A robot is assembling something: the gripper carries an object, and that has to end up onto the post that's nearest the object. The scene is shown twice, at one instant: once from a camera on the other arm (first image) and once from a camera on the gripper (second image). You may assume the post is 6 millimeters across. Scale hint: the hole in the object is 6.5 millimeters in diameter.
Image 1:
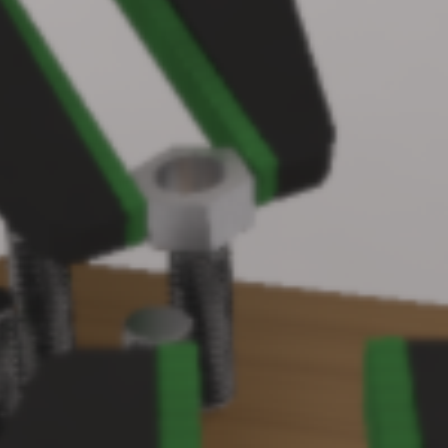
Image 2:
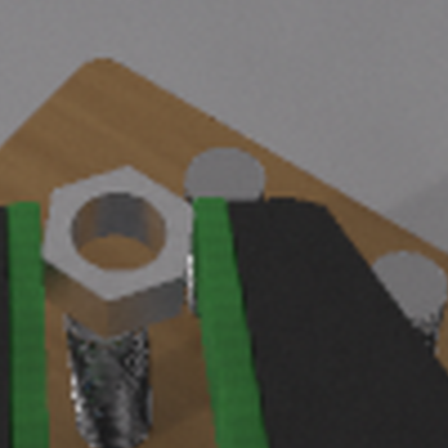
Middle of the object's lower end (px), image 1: (195, 224)
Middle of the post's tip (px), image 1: (199, 242)
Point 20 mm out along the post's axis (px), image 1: (193, 36)
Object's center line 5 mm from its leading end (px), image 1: (190, 175)
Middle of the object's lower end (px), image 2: (115, 274)
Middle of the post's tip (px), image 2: (105, 309)
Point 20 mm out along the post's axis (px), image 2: (91, 136)
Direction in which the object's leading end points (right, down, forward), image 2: [-0.01, 0.56, 0.83]
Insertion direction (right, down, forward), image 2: [0.07, 0.54, 0.84]
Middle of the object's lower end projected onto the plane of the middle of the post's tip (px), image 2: (117, 294)
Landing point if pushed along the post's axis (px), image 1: (196, 250)
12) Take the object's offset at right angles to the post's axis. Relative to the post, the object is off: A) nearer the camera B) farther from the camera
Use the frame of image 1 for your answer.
A
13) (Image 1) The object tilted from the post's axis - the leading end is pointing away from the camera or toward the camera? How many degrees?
3° away
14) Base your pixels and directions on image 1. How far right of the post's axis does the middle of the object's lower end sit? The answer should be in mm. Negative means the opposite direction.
-0.3
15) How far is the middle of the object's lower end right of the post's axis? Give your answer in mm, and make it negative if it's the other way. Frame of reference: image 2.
0.9
